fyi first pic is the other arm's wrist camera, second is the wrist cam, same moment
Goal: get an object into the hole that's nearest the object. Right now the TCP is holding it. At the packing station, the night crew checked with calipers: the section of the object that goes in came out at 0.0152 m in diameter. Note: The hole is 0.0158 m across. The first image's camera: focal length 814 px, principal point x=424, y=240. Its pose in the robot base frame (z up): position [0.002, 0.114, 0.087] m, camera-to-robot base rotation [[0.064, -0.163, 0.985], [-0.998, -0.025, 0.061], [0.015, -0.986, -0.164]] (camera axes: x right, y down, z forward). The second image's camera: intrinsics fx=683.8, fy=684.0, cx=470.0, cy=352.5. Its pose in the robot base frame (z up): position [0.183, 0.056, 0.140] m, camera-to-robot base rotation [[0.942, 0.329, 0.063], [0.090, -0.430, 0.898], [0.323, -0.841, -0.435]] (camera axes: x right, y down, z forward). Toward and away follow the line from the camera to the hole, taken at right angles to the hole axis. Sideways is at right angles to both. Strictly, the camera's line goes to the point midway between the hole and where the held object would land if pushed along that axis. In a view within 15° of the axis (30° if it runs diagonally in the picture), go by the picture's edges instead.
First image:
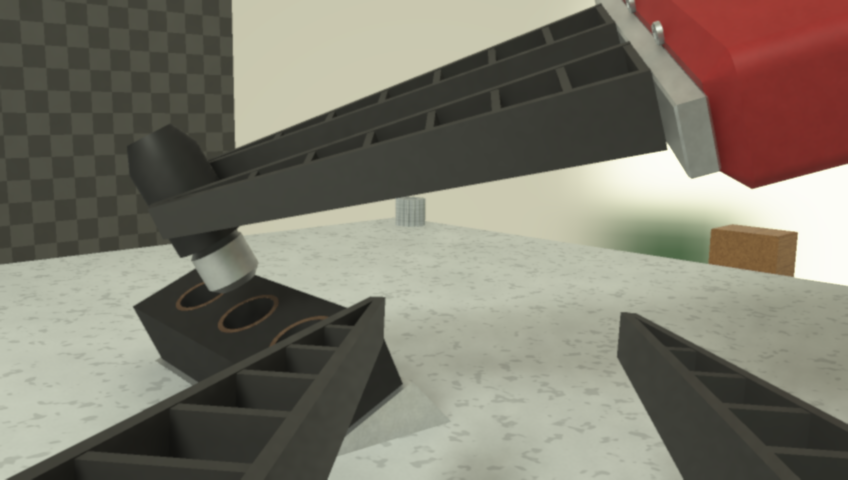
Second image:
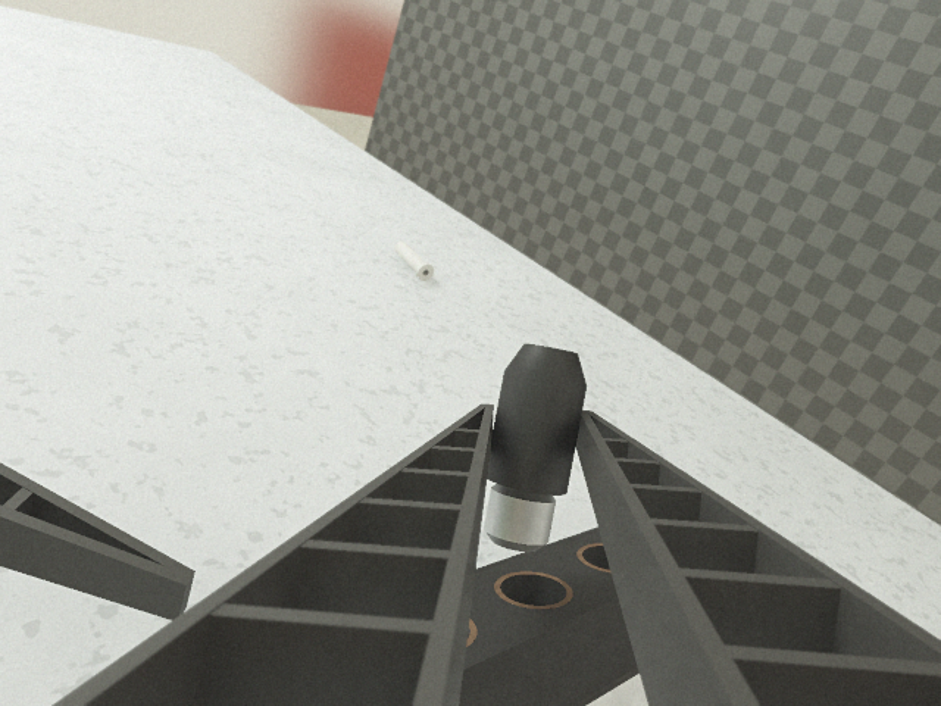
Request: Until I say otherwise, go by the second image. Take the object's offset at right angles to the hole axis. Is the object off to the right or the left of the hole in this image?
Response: The left

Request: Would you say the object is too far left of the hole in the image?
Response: Yes

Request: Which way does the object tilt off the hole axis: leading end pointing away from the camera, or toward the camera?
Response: Toward

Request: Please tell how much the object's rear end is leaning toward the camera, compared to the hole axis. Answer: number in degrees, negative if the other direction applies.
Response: -9.2

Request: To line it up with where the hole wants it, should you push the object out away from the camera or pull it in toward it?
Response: Push out

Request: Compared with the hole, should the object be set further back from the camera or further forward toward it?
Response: Further back

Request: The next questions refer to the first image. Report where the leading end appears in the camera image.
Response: x=238, y=282

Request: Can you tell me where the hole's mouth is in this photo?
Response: x=248, y=313

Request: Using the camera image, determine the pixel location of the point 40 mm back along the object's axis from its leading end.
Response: x=160, y=153

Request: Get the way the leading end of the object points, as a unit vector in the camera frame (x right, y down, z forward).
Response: [0.45, 0.86, 0.26]

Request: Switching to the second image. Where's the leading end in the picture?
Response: x=514, y=544

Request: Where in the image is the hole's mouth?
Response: x=533, y=589

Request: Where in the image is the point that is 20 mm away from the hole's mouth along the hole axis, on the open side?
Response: x=538, y=508

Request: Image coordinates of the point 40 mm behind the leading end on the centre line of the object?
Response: x=546, y=372

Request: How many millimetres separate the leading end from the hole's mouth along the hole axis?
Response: 12.5 mm

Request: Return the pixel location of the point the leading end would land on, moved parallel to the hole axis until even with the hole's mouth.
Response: x=510, y=595

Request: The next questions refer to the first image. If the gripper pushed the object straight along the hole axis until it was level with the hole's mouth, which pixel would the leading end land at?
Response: x=256, y=319

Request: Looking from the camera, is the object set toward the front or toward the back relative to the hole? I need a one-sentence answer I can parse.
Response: It is set toward the front.

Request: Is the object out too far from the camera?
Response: No
